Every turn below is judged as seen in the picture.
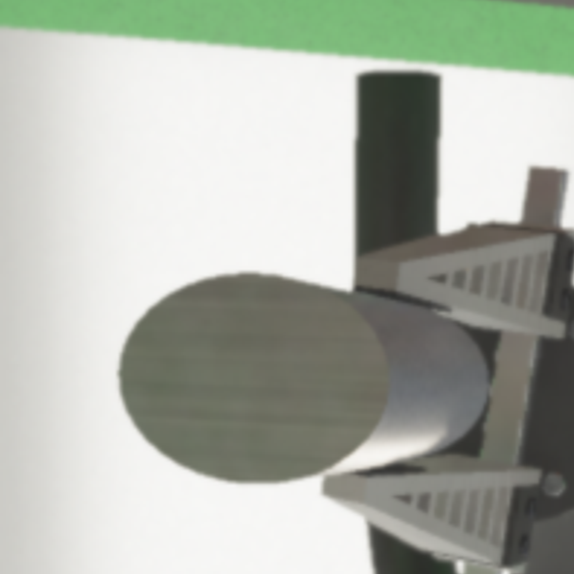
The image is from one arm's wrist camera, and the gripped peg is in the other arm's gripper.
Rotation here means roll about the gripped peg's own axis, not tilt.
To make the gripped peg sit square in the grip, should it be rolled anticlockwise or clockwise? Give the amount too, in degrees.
Clockwise, 6°
